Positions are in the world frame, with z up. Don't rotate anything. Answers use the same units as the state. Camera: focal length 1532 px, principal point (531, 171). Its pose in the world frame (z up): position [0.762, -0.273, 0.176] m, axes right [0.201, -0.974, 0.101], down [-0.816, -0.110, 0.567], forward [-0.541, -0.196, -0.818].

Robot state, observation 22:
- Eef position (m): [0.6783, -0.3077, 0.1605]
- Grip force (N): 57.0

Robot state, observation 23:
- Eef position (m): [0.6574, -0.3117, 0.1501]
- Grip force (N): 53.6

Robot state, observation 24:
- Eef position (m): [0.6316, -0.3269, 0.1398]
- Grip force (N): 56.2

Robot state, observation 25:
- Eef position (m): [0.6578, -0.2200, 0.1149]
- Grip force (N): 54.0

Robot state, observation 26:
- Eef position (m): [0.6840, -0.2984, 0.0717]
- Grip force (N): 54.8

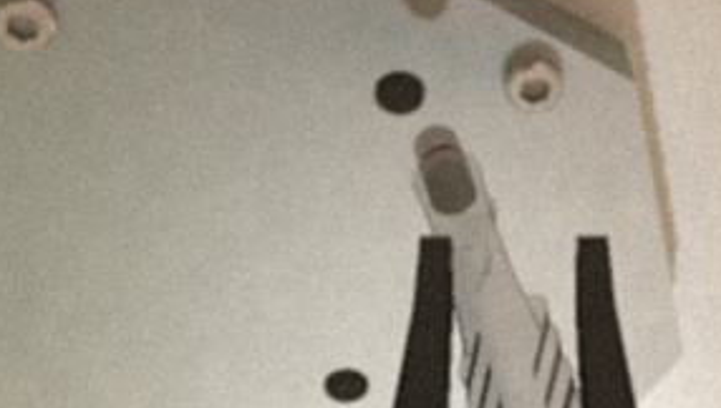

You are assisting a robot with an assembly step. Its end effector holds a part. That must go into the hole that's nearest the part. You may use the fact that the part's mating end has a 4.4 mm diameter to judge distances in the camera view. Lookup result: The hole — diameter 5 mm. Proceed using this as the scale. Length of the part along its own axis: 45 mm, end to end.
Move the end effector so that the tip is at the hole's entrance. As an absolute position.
[0.6835, -0.2954, 0.0630]
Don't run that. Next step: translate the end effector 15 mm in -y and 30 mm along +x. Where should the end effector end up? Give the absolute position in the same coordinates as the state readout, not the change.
[0.7140, -0.3134, 0.0717]
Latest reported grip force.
54.8 N
